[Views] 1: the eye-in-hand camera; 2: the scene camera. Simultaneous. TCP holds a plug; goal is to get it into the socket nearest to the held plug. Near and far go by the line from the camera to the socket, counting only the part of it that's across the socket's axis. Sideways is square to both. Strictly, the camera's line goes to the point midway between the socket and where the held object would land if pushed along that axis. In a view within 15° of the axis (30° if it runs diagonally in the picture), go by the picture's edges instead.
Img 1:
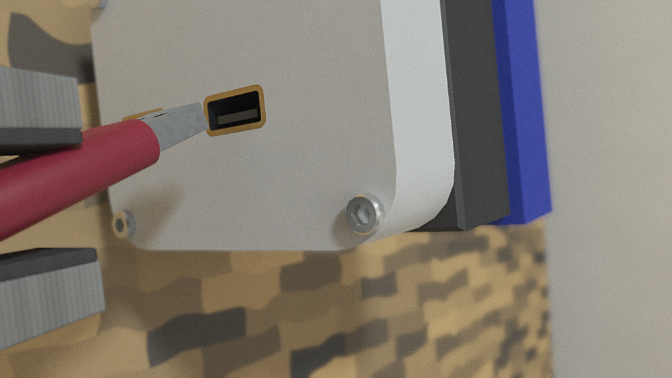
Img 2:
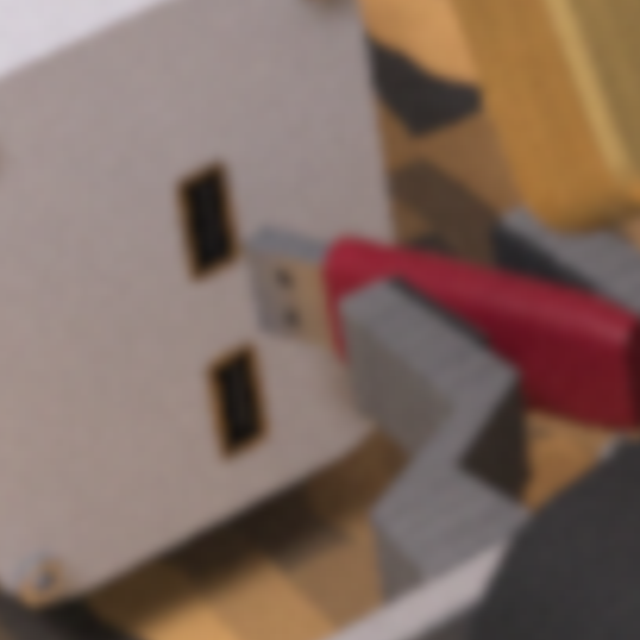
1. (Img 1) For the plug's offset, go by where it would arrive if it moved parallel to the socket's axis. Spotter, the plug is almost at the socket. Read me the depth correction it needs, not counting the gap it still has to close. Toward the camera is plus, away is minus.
+4.2 mm
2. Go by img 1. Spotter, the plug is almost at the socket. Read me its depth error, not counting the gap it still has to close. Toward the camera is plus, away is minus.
-4.2 mm
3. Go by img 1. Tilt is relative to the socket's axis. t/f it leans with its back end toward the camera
true
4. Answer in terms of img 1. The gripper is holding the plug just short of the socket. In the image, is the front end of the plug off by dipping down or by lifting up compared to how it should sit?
up
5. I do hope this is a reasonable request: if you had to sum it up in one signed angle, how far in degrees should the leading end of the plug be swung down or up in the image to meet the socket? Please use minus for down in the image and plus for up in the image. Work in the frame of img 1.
-19.0°
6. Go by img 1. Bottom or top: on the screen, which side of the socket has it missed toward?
bottom
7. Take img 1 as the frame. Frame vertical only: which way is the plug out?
Toward the bottom
